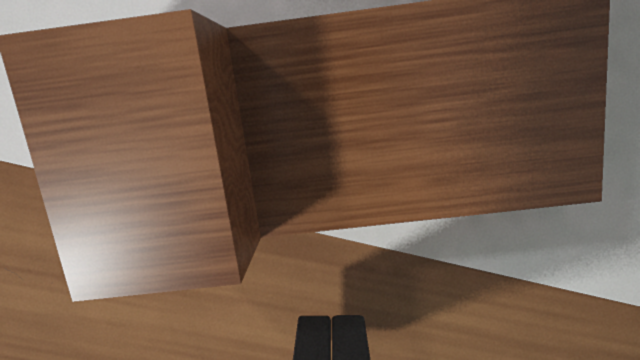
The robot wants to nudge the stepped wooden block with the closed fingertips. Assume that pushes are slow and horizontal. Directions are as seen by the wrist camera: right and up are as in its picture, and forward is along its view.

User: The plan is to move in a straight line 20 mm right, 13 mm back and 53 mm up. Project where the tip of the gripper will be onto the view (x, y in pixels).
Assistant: (422, 139)

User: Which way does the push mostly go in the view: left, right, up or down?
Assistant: up

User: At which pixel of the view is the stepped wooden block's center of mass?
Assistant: (302, 130)

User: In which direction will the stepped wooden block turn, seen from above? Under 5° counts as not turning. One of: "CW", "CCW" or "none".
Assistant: CCW

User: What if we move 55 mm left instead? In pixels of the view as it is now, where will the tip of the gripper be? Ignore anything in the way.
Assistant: (122, 347)
